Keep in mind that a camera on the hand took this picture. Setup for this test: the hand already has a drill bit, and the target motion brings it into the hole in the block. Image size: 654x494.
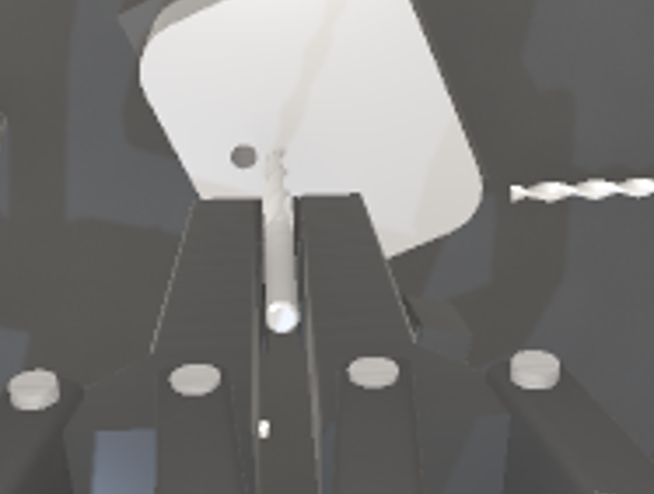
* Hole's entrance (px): (244, 156)
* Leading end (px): (275, 155)
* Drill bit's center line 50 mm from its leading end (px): (280, 276)
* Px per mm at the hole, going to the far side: 5.3
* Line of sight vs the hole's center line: 21 degrees
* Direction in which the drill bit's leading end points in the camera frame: [-0.05, -0.48, 0.87]
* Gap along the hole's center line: 0 mm
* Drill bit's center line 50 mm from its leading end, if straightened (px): (286, 289)
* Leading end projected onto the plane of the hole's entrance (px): (275, 155)
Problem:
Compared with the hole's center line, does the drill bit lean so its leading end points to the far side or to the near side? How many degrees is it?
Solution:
Far side, 2 degrees
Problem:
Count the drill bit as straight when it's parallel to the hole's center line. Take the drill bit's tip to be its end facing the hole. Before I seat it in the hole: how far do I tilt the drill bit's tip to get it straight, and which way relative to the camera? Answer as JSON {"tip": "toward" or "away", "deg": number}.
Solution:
{"tip": "toward", "deg": 2}
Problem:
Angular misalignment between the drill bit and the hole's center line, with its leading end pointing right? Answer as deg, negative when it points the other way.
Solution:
+1
